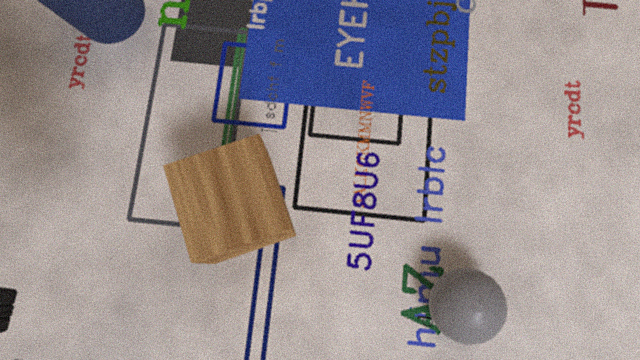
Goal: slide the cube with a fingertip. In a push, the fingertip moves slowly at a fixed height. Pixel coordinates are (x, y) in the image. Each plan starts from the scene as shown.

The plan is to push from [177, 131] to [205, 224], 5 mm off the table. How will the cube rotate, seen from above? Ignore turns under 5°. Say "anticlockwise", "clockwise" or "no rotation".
anticlockwise

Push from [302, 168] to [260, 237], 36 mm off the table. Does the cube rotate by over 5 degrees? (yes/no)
yes

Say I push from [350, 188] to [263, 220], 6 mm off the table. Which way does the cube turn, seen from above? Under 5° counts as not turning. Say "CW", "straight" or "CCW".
CW

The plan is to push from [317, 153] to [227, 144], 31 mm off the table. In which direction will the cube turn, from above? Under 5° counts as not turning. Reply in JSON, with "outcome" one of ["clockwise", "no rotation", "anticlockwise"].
{"outcome": "anticlockwise"}

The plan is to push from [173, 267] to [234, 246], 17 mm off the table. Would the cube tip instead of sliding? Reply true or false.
false

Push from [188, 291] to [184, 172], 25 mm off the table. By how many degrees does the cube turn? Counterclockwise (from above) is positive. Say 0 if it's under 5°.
-11
